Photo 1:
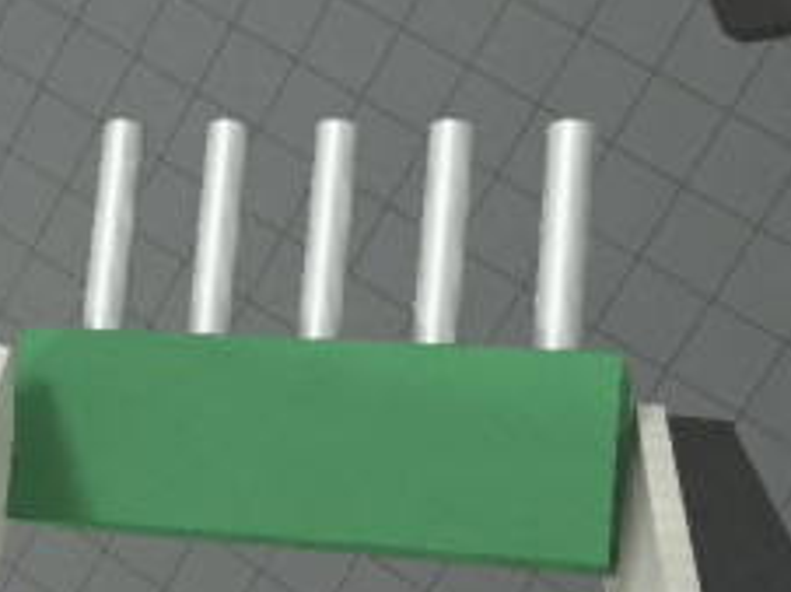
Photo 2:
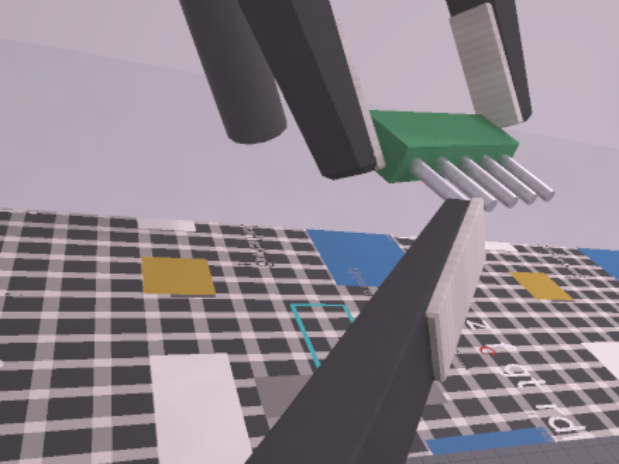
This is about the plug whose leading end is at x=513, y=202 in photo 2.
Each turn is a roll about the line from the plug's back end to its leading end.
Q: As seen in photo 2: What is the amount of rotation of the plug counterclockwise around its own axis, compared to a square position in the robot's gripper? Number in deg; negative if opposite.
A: -15
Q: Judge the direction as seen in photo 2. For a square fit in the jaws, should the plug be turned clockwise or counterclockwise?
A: Counterclockwise
